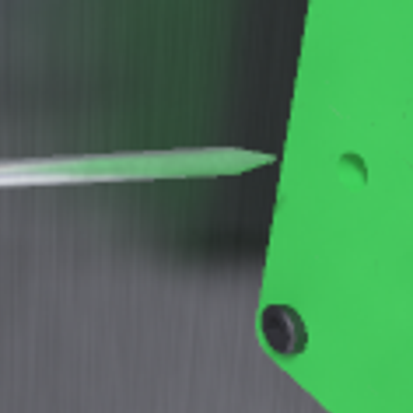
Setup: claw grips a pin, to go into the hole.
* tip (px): (274, 158)
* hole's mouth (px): (352, 171)
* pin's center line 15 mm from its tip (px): (135, 166)
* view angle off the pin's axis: 57.9°
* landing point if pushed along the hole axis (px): (325, 156)
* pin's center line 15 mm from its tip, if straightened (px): (136, 161)
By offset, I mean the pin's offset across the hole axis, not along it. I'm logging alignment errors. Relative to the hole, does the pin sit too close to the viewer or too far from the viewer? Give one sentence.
It sits too far from the viewer.
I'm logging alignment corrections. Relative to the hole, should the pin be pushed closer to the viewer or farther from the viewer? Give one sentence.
It should be pushed closer to the viewer.
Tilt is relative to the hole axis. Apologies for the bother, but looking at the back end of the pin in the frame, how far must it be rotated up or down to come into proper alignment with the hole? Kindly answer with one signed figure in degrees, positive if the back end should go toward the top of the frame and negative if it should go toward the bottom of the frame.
+1.8°
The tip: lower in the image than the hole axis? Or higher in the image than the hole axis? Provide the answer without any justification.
higher
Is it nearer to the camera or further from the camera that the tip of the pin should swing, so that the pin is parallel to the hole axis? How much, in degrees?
further, 1.4°
